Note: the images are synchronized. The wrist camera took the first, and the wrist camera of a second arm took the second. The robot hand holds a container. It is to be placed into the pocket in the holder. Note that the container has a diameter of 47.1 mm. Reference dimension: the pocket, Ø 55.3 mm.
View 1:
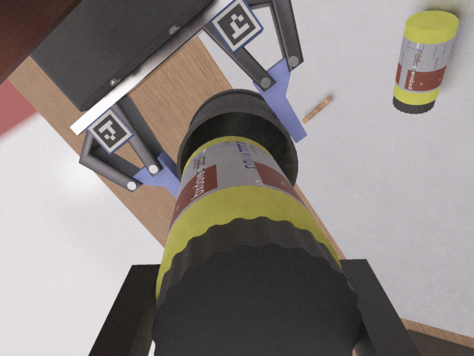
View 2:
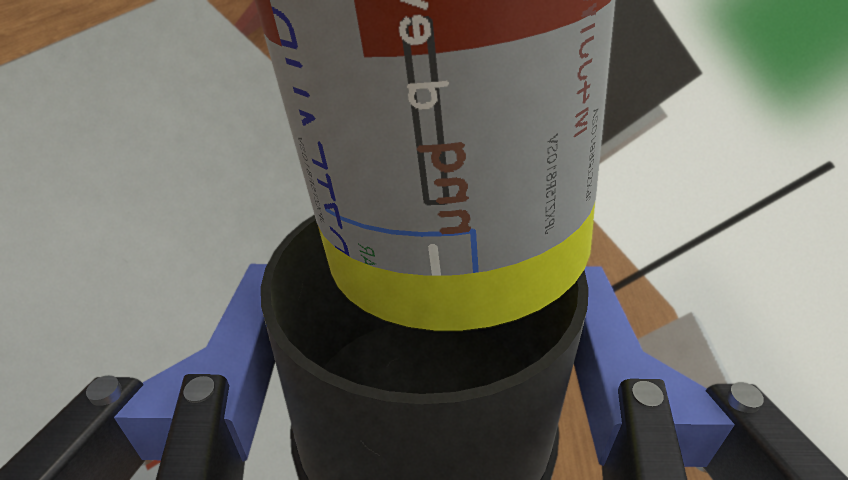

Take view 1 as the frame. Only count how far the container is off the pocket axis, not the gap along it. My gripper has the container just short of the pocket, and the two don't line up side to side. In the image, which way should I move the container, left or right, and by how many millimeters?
Right, 3 mm

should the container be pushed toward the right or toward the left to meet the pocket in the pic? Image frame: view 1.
toward the right

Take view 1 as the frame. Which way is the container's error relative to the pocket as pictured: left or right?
Left

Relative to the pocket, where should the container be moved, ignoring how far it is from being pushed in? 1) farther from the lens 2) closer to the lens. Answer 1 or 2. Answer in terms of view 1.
2

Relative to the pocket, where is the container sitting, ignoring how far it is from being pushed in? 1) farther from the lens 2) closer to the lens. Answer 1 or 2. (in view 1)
1

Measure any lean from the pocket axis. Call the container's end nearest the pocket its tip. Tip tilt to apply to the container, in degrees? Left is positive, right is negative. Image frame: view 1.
-4.9°

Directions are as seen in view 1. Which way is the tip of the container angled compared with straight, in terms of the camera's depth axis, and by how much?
Away from the camera, 3.9°

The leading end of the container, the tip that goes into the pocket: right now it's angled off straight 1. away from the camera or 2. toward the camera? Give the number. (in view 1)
1
